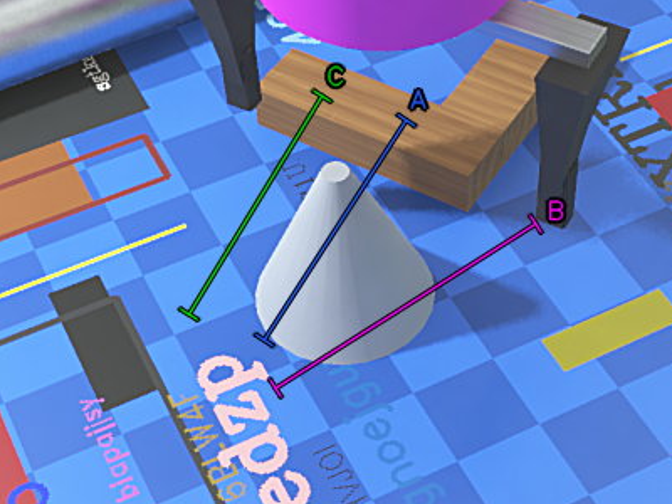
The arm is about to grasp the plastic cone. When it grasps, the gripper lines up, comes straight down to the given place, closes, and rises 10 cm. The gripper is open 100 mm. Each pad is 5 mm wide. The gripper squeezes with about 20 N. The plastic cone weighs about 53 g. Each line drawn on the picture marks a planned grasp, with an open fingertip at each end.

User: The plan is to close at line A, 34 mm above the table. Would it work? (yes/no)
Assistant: yes
